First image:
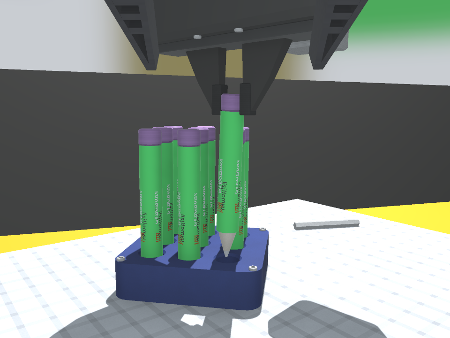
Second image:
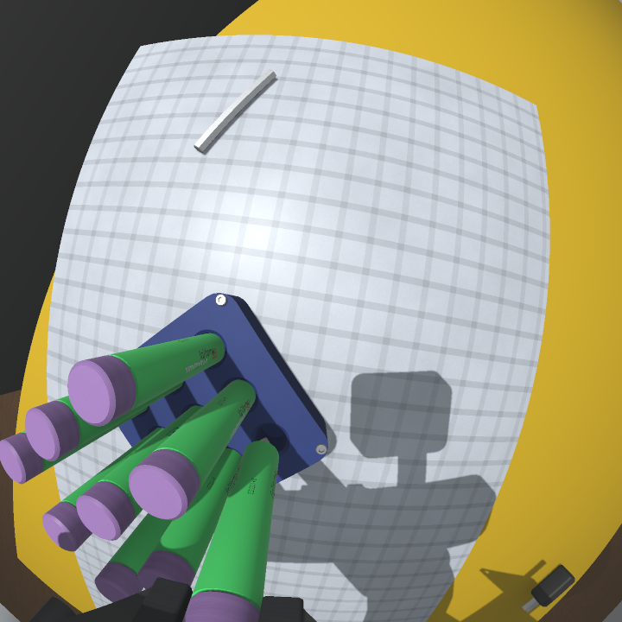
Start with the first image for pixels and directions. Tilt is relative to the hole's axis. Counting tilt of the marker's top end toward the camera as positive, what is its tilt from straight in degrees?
2°

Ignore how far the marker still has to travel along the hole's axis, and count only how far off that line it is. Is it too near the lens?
No

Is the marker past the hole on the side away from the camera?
Yes

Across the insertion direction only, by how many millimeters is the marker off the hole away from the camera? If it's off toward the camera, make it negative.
+2 mm

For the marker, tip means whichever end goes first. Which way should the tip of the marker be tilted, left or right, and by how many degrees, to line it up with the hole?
Right, 2 degrees

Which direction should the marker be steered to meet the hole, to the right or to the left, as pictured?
It should be steered to the right.

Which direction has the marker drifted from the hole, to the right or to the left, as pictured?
It has drifted to the left.

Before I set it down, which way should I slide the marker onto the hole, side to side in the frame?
Right
